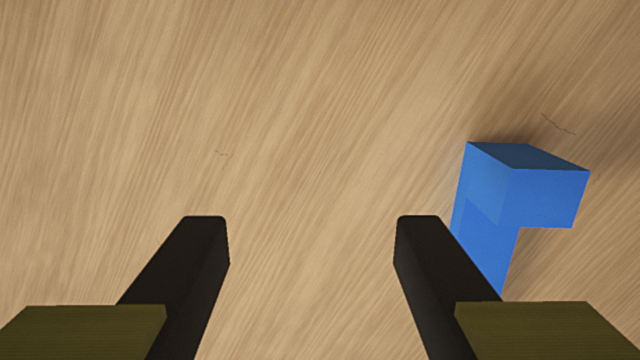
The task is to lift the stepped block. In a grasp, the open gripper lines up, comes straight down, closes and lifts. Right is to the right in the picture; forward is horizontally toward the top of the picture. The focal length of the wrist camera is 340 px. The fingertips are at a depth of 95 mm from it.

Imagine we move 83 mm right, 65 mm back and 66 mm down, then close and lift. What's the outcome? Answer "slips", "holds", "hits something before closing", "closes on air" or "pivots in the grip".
holds

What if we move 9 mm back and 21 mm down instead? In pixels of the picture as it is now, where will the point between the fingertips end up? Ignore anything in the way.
(312, 231)

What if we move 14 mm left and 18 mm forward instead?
(257, 179)

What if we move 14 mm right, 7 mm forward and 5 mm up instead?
(366, 226)

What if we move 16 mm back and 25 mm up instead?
(312, 359)

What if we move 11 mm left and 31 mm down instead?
(281, 195)
